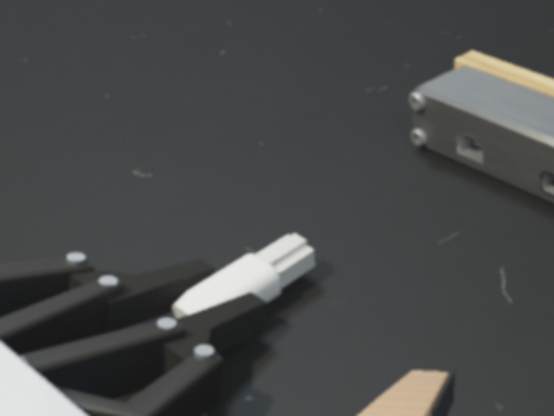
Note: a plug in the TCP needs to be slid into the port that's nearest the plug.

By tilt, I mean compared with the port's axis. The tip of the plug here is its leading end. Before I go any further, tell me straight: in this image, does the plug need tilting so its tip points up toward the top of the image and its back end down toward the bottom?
No
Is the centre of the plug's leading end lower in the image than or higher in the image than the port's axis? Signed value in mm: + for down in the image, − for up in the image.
0.7
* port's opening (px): (469, 150)
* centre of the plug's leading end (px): (302, 249)
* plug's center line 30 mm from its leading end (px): (225, 299)
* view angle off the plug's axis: 61 degrees
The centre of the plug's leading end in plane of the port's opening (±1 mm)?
no
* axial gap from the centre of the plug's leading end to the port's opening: 82.0 mm
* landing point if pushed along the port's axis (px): (469, 152)
